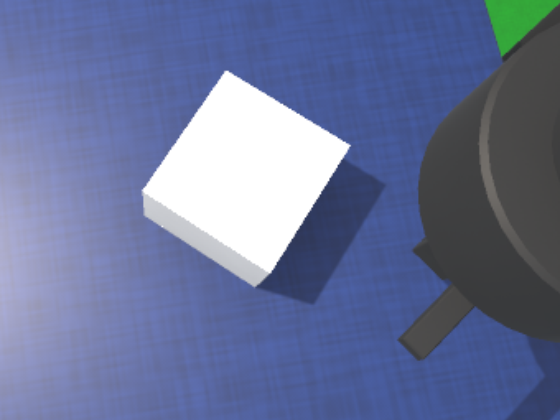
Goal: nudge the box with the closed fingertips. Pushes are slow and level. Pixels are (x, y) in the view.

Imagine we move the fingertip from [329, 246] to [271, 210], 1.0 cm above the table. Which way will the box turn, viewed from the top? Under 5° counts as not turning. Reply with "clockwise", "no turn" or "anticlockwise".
no turn
